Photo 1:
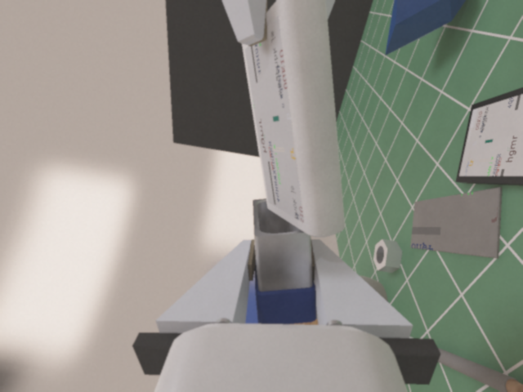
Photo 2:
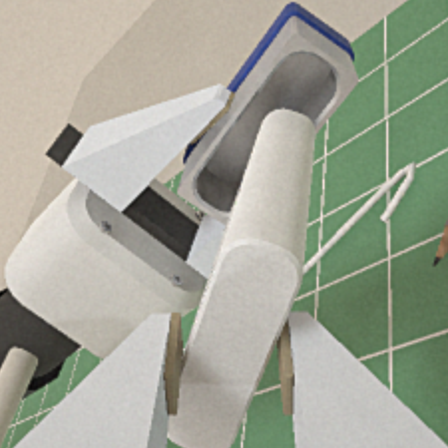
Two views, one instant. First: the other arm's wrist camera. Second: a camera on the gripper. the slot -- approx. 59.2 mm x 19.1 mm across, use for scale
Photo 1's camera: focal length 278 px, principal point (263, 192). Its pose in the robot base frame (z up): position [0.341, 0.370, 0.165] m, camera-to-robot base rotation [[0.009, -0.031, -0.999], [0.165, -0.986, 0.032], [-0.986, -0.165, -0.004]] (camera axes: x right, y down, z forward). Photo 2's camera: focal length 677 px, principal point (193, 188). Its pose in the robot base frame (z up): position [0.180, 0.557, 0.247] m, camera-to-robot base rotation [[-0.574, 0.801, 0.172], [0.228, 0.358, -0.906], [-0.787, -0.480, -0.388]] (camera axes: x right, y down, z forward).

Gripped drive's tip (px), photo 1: (300, 216)
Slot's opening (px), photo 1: (275, 212)
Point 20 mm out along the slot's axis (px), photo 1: (273, 175)
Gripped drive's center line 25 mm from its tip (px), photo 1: (294, 166)
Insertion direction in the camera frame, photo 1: [0.07, 0.97, 0.22]
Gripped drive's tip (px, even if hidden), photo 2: (265, 191)
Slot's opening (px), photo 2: (263, 139)
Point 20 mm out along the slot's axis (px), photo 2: (261, 164)
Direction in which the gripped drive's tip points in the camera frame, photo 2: [0.19, -0.40, 0.90]
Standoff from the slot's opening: 0.9 mm
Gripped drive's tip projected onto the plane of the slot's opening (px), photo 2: (265, 190)
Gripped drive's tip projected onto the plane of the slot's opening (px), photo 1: (300, 218)
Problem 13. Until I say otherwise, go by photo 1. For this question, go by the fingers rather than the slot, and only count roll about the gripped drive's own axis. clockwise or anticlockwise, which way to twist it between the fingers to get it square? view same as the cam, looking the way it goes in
anticlockwise
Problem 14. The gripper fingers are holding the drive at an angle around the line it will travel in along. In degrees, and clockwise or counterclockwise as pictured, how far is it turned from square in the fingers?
19.1 degrees, clockwise
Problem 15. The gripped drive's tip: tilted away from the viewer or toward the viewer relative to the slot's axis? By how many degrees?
1.7° away
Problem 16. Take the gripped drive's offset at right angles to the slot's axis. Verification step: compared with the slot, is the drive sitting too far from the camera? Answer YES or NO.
NO
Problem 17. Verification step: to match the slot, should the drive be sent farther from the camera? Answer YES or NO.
YES
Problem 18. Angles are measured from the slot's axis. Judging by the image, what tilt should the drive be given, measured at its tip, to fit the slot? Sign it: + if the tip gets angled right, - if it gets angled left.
-4.6°
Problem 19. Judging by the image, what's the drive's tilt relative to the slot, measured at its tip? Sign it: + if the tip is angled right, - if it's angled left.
4.6°
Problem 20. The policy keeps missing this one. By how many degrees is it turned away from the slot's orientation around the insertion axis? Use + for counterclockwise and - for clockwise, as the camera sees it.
17.5°
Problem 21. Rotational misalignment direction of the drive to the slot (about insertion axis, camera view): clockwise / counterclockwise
counterclockwise
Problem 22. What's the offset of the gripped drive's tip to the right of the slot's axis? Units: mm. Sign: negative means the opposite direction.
+12.5
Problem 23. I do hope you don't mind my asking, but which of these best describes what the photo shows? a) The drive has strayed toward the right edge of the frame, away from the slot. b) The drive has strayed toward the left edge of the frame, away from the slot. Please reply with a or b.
a
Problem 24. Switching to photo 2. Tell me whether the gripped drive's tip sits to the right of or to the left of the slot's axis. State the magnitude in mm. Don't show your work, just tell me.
1.5 mm right
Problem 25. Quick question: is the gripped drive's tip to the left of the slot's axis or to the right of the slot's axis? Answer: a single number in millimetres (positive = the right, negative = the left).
+1.5
